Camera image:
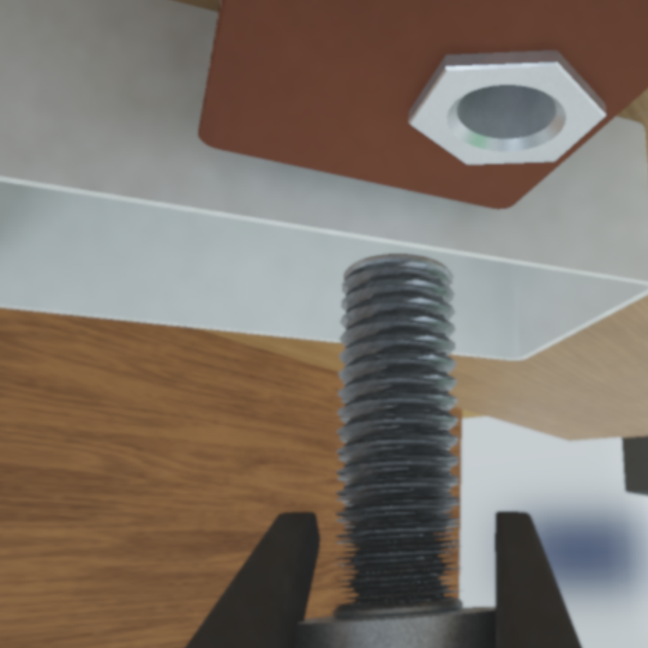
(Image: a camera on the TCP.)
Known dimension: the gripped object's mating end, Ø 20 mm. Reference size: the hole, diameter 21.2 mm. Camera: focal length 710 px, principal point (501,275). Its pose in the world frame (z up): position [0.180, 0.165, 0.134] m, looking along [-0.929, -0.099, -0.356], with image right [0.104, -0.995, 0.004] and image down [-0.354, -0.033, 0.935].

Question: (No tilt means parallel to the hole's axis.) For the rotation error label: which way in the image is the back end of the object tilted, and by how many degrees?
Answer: Right, 3°

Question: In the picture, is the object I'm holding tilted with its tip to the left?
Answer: Yes

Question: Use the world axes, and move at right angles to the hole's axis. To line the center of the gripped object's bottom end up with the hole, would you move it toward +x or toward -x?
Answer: -x

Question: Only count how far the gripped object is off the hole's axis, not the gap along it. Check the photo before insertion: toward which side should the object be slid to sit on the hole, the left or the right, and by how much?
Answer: The right, 20 mm

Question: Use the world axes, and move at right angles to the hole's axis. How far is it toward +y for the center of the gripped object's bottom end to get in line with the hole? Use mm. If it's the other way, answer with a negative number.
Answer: -21

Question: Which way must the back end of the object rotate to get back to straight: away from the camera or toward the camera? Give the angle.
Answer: Away from the camera, 2°

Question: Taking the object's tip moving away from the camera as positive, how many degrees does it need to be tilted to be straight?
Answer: -2°

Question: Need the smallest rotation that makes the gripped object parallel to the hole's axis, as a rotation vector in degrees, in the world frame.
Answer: [-3, -2, 0]

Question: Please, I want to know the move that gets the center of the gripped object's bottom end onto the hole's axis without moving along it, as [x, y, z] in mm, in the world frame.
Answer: [-7.3, -20.6, 0.0]

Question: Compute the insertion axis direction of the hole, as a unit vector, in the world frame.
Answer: [0.00, 0.00, -1.00]

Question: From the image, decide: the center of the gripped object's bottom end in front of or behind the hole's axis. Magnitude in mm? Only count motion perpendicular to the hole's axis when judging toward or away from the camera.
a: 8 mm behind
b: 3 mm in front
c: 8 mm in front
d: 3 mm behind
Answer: c

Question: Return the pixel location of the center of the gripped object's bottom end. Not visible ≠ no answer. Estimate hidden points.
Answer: (398,274)

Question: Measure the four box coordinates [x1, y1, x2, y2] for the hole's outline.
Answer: [456, 90, 556, 146]

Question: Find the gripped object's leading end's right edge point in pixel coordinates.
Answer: (448,273)

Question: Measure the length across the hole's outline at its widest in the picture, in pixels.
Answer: 100

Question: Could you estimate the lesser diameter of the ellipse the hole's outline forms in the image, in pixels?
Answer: 56

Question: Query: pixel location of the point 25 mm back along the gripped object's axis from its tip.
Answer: (398,413)

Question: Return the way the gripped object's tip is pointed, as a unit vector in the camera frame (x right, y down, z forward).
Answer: [-0.06, -0.92, 0.39]

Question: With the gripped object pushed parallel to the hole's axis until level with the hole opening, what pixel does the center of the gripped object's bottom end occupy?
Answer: (407,94)
